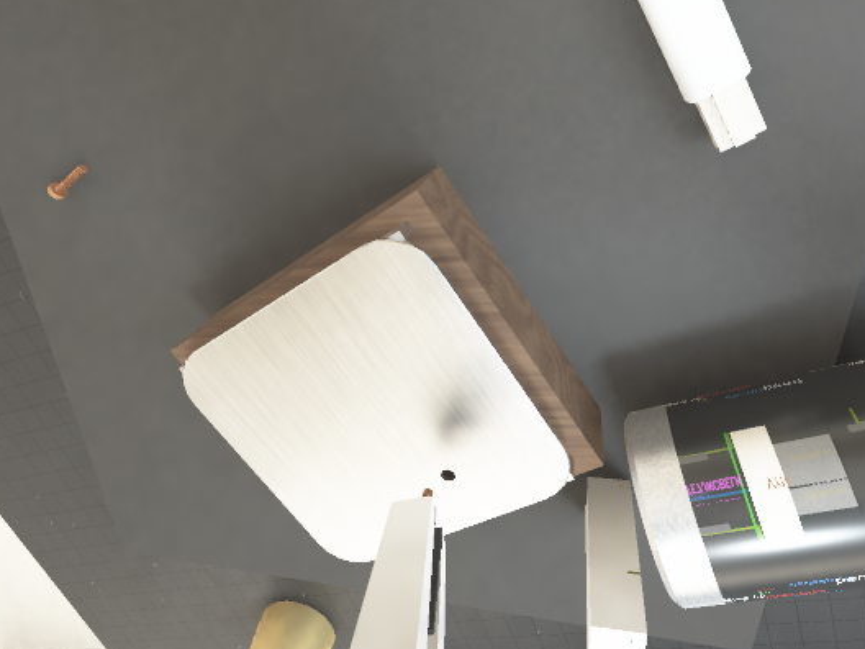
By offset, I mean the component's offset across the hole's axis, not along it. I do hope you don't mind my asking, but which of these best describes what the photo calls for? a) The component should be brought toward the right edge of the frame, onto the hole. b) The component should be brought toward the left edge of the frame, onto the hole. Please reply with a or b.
a
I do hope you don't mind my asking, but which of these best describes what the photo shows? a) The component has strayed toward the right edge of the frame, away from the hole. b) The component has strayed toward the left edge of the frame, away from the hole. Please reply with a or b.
b
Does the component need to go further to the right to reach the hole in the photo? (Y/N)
Y
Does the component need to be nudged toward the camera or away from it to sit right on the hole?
Away from it
